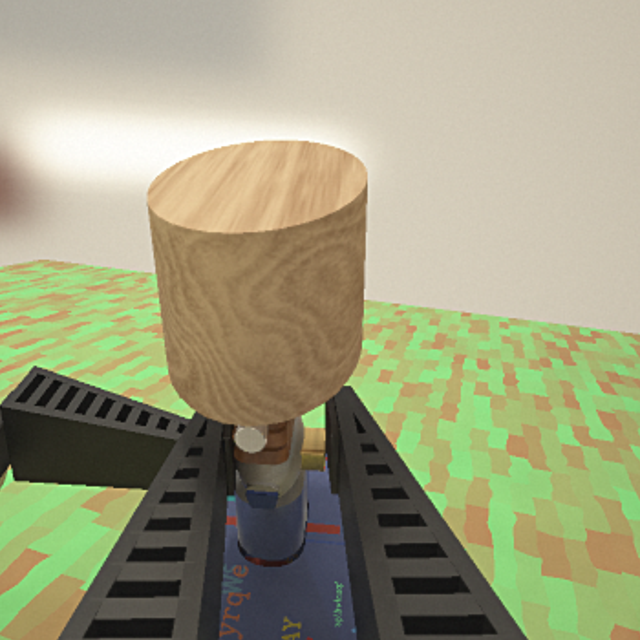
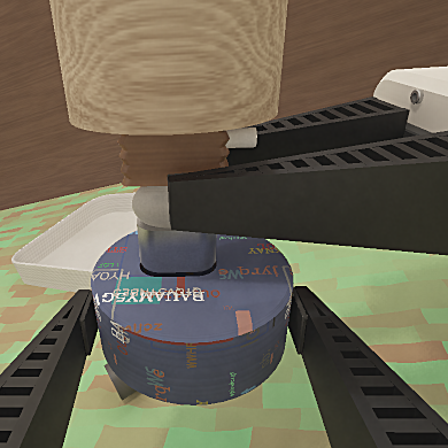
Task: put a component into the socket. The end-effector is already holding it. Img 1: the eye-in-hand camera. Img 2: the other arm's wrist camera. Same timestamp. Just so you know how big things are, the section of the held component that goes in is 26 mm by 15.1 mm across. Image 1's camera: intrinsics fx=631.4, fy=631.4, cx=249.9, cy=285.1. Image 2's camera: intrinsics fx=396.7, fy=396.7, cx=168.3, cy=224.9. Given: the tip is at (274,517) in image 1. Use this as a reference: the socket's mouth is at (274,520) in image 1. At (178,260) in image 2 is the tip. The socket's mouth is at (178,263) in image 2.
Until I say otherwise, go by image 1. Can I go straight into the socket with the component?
Yes. It's lined up and straight, so push it straight in.
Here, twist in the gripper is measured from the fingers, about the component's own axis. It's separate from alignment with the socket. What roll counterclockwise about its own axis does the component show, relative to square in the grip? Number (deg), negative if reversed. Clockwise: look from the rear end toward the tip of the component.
-7.7
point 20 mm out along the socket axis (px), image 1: (271,454)
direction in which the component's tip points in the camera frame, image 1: [0.05, 0.90, 0.43]
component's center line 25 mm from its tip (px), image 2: (175,193)
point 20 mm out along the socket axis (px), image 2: (175,211)
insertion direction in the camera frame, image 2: [0.05, 0.87, 0.49]
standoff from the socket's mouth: 1.2 mm
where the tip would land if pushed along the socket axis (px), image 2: (178,262)
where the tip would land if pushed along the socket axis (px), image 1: (274,521)
